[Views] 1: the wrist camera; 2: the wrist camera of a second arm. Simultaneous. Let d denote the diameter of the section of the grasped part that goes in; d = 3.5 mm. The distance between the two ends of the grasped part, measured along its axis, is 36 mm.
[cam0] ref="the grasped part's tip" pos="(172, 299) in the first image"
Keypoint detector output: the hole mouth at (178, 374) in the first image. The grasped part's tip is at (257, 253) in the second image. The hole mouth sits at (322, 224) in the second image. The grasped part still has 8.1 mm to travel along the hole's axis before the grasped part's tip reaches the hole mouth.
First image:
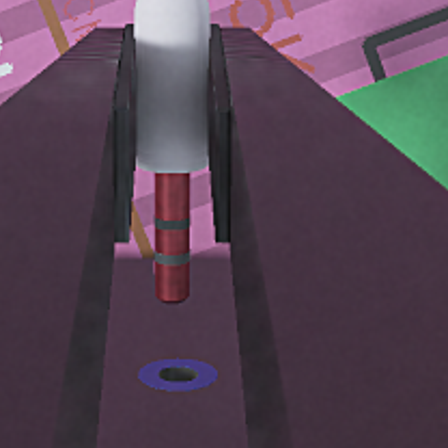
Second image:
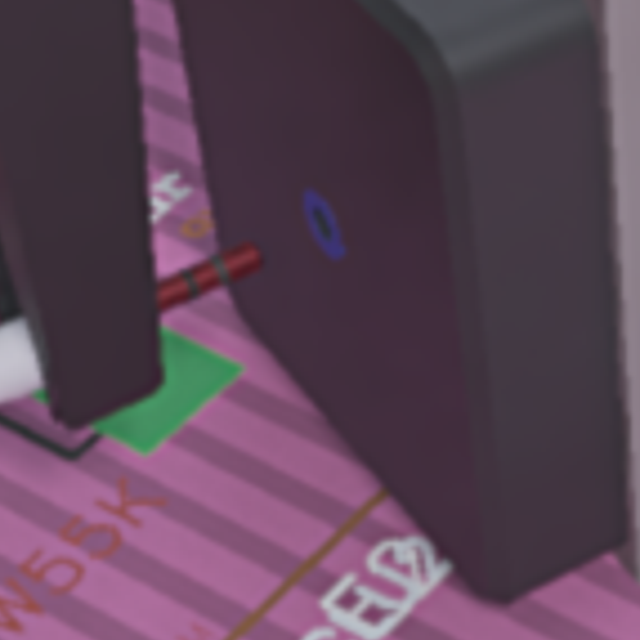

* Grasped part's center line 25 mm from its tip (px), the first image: (172, 52)
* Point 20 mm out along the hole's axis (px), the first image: (178, 182)
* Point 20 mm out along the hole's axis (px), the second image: (153, 299)
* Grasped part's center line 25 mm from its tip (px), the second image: (39, 350)
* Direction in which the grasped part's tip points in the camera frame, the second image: [0.82, -0.40, 0.41]
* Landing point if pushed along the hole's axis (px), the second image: (325, 224)
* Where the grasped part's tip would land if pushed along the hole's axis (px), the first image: (172, 376)
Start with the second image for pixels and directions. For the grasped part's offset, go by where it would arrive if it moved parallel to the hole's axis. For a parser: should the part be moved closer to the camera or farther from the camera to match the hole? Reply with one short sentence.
It should be moved farther from the camera.
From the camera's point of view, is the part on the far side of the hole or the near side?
The near side
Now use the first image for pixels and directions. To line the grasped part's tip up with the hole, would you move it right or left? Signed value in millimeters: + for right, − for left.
1
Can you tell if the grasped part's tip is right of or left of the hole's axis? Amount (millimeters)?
Left, 1 mm
